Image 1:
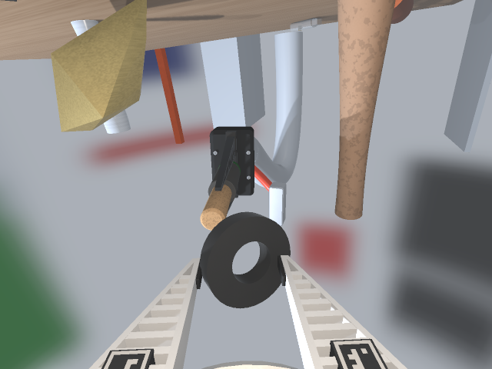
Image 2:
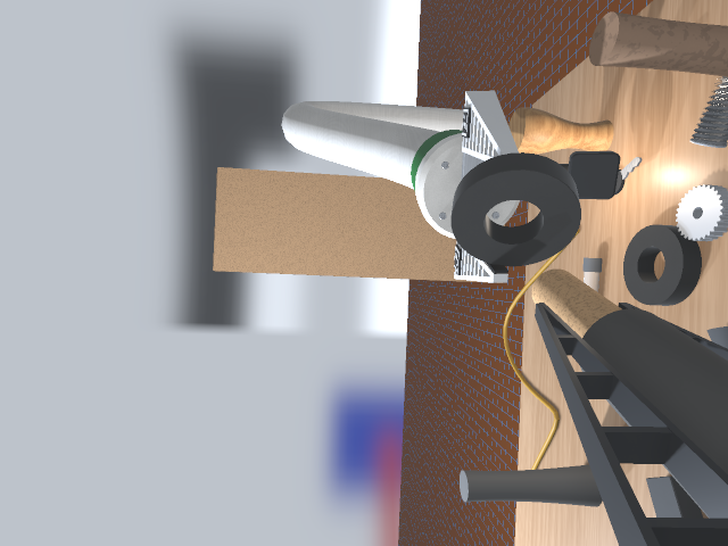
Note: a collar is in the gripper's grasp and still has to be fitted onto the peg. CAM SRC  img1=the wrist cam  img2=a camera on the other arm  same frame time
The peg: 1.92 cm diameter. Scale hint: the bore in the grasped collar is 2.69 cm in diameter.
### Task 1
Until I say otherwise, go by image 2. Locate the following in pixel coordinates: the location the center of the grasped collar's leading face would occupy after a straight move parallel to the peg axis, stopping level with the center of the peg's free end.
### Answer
[531, 234]
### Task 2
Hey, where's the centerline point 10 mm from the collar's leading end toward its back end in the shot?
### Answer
[512, 210]
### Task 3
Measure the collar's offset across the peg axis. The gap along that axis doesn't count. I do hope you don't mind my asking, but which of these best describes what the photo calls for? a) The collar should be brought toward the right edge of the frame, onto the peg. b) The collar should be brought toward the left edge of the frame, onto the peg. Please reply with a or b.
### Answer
a
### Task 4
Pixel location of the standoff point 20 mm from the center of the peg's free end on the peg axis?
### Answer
[536, 275]
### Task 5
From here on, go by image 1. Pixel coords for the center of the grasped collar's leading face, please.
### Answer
[242, 254]
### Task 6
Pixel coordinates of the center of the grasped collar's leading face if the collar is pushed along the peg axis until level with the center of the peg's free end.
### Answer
[244, 234]
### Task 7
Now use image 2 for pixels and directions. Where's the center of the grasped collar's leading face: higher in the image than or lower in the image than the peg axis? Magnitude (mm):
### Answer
23.7 mm higher
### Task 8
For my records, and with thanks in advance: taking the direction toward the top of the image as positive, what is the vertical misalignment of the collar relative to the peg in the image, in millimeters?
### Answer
+23.7 mm
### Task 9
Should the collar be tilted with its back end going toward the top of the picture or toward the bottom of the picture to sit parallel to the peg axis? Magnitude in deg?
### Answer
29.4° down
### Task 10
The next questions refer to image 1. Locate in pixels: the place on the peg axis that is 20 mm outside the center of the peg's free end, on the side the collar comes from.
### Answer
[207, 234]
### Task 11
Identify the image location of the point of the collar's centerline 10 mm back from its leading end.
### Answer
[249, 260]
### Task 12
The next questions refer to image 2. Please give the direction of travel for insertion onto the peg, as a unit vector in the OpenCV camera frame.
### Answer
[-0.03, 0.30, -0.95]
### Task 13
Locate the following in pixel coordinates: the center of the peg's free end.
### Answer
[552, 288]
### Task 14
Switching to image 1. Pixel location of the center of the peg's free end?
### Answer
[212, 220]
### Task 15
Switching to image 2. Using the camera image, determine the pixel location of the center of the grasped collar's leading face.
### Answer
[513, 223]
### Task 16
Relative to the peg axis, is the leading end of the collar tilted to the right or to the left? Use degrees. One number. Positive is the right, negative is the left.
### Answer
-10.3
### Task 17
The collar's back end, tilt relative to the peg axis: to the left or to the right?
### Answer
Right
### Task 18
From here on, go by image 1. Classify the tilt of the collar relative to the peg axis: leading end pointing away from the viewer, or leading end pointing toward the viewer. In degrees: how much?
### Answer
18.6° away
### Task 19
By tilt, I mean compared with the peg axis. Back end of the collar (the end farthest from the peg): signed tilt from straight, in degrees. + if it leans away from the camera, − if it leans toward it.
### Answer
-18.6°
